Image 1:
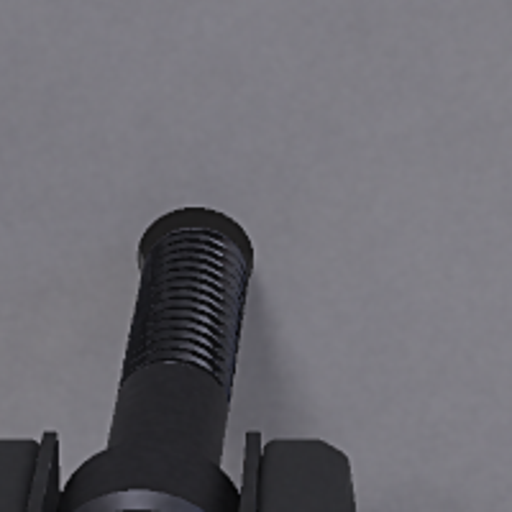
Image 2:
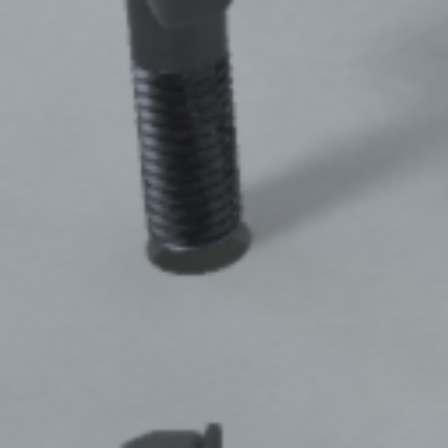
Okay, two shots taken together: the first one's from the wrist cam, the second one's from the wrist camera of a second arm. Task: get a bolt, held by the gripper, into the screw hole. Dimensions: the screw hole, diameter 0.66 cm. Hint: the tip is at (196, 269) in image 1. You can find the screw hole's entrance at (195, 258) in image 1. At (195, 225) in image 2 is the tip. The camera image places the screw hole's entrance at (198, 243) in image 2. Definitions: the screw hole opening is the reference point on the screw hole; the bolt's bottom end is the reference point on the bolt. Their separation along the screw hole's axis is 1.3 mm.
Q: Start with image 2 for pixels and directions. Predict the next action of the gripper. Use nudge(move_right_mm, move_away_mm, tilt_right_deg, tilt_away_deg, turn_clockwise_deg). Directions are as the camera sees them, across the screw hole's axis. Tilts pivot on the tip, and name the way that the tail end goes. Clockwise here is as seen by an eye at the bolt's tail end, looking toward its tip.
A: nudge(0.1, -0.1, -2, 2, 0)

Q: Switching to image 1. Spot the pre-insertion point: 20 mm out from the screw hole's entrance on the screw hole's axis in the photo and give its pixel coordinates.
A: (173, 467)

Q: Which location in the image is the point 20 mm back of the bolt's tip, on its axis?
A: (157, 488)

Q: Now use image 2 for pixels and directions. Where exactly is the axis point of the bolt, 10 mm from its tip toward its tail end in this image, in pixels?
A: (183, 91)

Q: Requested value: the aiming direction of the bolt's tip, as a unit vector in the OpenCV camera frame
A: [0.00, 0.88, 0.47]

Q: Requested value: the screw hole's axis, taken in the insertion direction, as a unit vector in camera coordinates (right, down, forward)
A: [0.03, 0.89, 0.45]

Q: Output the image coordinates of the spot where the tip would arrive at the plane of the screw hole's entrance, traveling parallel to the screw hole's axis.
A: (197, 242)

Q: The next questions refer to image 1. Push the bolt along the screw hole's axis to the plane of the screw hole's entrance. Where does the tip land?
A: (198, 257)
